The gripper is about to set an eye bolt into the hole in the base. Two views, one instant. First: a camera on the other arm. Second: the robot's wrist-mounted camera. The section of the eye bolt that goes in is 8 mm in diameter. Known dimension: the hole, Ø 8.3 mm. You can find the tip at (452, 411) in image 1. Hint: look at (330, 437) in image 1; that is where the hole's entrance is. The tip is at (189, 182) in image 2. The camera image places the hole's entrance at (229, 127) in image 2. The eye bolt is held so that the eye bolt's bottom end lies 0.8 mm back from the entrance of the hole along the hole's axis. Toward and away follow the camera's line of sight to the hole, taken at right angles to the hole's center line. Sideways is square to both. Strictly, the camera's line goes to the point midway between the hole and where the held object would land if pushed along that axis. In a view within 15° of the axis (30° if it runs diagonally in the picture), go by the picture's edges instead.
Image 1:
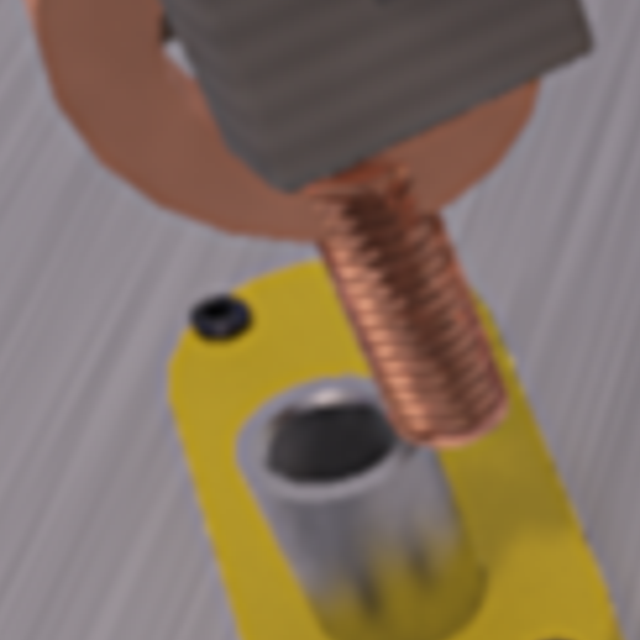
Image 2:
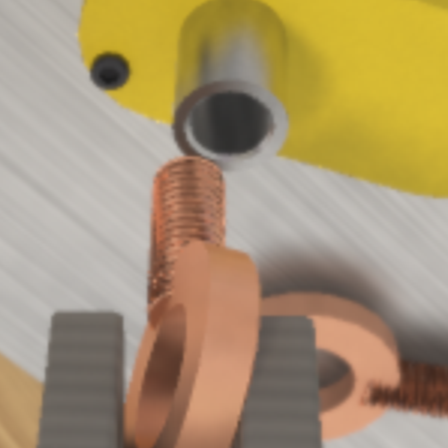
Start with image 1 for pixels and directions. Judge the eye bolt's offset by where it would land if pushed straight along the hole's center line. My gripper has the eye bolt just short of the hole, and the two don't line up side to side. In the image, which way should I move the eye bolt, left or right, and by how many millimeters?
Left, 7.9 mm
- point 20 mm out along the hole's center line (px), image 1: (222, 196)
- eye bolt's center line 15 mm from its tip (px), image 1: (380, 232)
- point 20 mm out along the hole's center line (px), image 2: (226, 254)
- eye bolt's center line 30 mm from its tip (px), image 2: (184, 384)
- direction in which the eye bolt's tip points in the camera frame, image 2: [0.11, -0.72, 0.69]
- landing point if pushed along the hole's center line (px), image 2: (189, 178)
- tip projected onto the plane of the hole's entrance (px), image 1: (455, 419)
